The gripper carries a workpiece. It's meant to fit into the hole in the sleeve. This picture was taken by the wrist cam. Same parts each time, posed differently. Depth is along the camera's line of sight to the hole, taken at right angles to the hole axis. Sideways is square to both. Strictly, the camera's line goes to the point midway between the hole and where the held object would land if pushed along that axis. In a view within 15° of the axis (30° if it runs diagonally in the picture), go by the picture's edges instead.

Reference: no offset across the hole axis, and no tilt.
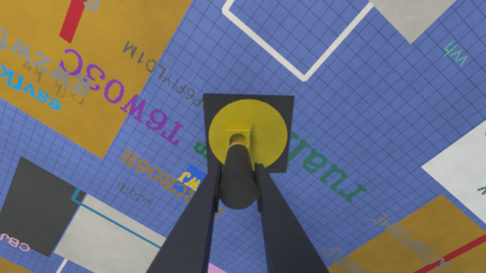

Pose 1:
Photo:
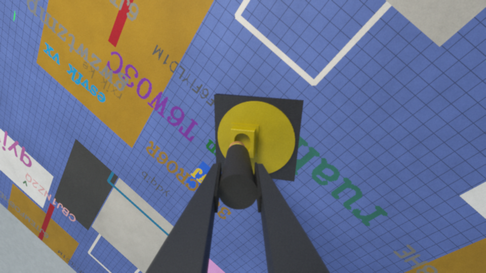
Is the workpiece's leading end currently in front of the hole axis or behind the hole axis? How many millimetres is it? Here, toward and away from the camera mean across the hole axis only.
in front, 0.2 mm
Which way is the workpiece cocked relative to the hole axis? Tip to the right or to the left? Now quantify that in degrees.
left, 14°
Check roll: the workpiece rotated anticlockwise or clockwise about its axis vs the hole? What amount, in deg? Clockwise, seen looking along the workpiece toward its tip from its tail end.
anticlockwise, 14°
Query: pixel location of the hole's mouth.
(242, 143)
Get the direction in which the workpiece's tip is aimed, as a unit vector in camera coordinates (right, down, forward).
[-0.02, -0.42, 0.91]

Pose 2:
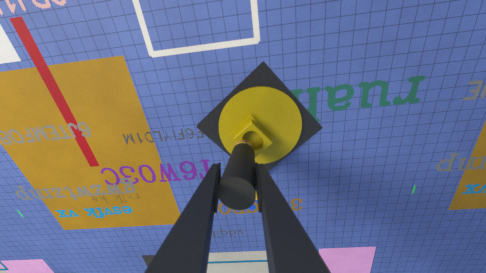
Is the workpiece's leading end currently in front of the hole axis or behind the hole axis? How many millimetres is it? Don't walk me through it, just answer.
behind, 3.1 mm
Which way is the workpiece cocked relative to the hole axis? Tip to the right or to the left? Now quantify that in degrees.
right, 7°
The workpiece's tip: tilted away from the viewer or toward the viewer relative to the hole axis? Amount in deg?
toward, 3°
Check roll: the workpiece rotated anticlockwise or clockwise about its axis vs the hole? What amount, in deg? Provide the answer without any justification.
clockwise, 30°
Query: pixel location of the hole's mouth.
(253, 141)
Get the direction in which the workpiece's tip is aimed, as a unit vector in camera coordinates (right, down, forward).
[0.10, -0.46, 0.88]

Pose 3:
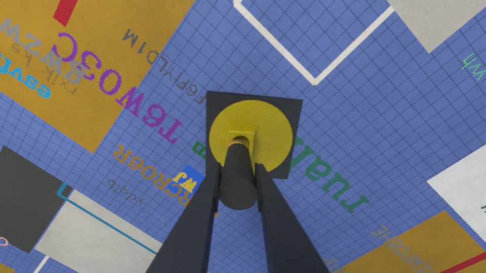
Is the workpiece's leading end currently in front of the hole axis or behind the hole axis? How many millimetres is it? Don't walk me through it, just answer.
behind, 0.9 mm
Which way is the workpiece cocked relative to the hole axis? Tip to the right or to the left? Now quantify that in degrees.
0°
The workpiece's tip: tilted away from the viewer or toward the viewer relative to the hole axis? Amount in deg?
toward, 3°
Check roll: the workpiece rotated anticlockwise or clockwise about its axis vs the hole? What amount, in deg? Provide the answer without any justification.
anticlockwise, 25°
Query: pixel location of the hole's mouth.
(240, 146)
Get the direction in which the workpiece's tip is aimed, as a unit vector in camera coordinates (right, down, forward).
[-0.01, -0.47, 0.88]
